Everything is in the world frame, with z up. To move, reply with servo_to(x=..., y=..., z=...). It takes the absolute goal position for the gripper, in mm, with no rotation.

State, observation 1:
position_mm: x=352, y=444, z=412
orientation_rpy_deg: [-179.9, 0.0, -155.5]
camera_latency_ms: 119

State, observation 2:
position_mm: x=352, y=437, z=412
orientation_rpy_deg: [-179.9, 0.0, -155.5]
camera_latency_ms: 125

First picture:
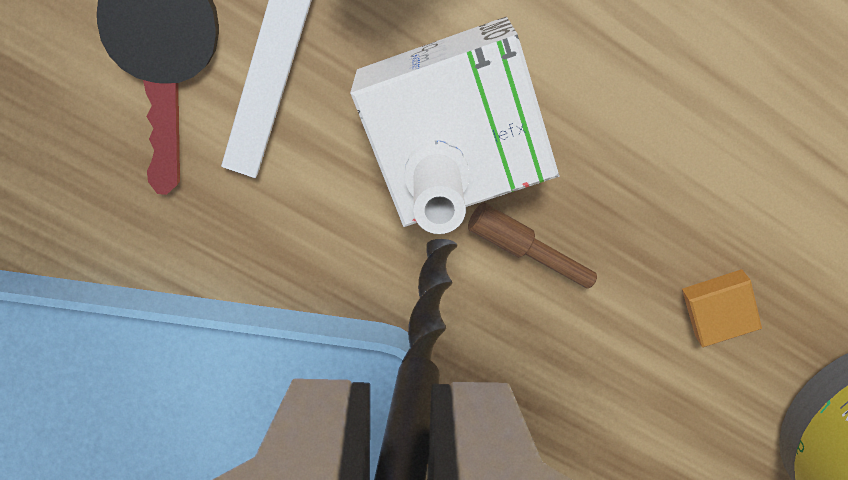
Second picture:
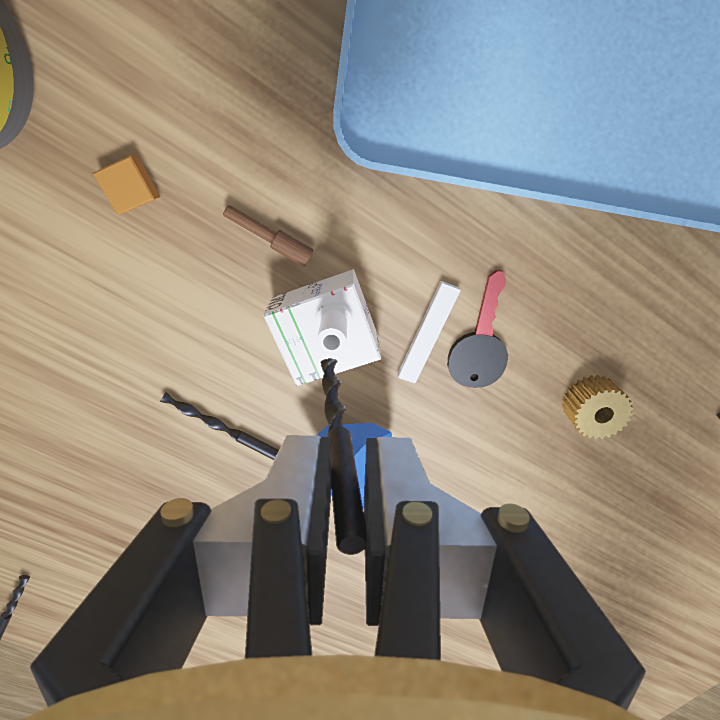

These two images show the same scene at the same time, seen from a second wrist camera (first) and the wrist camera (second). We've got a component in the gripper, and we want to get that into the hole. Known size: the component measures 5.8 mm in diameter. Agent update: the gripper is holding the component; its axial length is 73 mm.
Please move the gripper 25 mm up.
servo_to(x=352, y=437, z=437)
